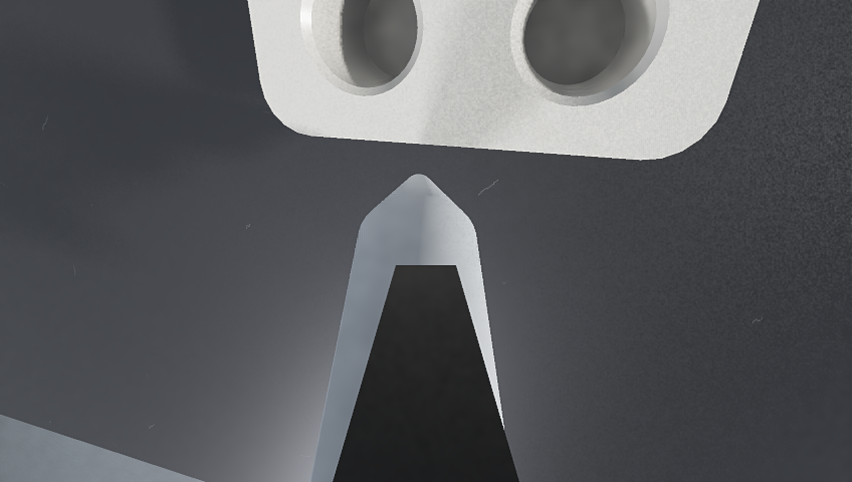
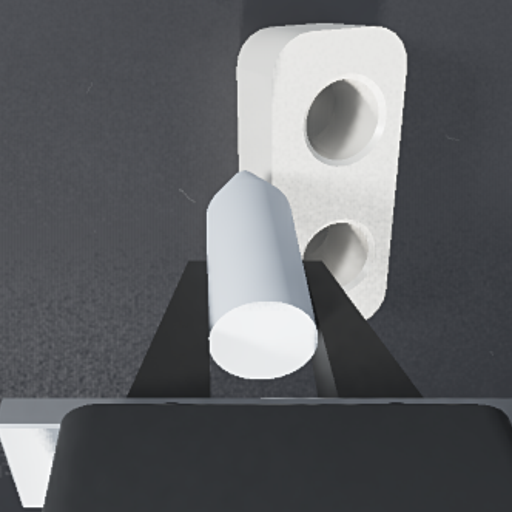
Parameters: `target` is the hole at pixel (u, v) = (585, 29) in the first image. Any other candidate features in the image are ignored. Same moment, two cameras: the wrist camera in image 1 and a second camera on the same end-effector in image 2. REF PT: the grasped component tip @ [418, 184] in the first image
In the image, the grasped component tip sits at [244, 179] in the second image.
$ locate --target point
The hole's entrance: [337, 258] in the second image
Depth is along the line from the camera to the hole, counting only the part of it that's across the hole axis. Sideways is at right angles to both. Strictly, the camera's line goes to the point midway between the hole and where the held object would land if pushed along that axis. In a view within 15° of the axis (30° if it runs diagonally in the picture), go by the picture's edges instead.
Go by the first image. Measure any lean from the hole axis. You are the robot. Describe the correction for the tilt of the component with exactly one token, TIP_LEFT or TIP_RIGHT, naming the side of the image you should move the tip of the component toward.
TIP_RIGHT
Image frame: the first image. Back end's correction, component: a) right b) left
b
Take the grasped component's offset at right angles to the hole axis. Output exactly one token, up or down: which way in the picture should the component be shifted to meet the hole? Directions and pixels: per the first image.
up
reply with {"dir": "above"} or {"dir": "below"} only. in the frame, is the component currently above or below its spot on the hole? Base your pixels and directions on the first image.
{"dir": "below"}
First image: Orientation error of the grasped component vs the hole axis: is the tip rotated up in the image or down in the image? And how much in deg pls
16° up
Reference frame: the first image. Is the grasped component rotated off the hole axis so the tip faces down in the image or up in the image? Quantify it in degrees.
16° up
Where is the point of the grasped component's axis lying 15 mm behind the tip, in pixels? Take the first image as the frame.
[417, 227]
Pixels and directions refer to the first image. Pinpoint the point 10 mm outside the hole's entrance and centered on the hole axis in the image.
[592, 26]
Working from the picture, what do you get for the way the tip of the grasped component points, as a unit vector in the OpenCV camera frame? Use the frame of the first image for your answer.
[0.00, -0.66, 0.75]
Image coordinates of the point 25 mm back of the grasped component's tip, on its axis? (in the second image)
[250, 229]
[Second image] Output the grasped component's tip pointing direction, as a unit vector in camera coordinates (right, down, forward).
[0.01, -0.64, 0.76]
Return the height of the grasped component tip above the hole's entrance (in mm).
1.1
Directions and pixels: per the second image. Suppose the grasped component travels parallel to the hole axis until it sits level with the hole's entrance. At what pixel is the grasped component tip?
[243, 178]
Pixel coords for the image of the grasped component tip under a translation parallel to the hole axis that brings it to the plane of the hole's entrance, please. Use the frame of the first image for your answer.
[420, 183]
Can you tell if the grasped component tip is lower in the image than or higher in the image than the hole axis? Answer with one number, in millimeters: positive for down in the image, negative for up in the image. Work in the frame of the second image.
-1.3
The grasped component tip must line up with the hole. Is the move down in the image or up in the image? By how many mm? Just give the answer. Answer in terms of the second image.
1.3 mm down
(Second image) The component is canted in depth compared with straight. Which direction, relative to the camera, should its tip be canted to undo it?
Toward the camera
